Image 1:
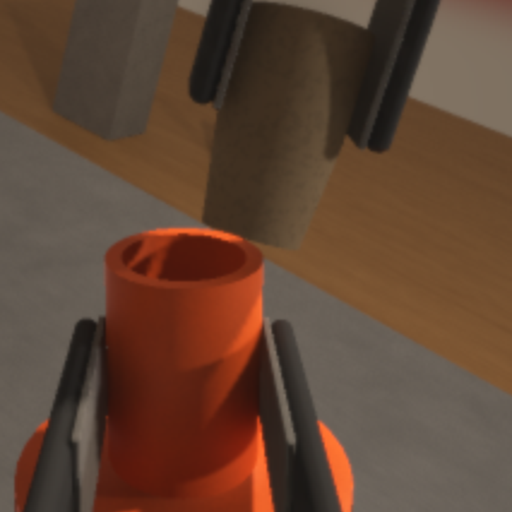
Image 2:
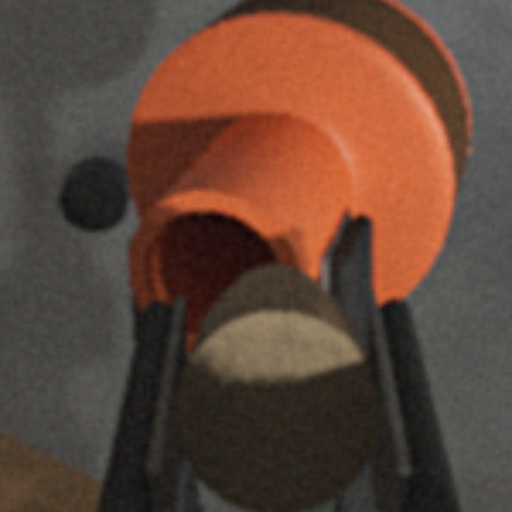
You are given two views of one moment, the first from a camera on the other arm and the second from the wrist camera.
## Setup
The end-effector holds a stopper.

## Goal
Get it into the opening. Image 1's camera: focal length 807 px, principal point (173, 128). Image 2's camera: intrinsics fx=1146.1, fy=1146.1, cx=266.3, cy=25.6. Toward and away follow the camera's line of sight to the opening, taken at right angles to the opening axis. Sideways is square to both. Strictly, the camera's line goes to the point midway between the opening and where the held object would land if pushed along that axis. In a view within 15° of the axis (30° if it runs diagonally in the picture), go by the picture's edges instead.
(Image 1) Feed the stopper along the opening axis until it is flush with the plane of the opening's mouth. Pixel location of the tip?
(249, 264)
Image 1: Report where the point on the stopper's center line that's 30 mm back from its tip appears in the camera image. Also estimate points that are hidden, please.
(294, 73)
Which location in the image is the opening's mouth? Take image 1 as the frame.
(183, 255)
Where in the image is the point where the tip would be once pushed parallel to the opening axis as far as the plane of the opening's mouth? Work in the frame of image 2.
(285, 306)
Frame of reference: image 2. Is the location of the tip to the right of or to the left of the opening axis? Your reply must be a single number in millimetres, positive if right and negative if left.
12
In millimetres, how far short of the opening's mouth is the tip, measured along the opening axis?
6 mm
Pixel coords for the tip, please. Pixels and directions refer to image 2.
(276, 323)
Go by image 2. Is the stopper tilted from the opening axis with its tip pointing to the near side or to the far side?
Far side
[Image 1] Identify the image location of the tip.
(249, 235)
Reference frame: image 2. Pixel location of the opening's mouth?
(213, 277)
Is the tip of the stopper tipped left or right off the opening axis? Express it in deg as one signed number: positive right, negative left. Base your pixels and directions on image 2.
-6
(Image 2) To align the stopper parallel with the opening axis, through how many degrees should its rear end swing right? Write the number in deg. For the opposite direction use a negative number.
-6
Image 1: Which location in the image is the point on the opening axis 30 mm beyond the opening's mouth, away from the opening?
(184, 96)
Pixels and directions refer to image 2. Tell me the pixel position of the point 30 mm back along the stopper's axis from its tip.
(277, 387)
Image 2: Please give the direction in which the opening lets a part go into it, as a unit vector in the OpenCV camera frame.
[0.27, -0.24, 0.93]
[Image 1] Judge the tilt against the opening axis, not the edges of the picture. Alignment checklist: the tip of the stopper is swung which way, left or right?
left
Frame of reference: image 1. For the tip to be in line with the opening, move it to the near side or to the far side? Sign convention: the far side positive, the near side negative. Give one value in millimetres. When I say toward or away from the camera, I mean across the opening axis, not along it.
3
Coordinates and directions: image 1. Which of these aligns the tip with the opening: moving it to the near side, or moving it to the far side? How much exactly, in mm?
Far side, 3 mm
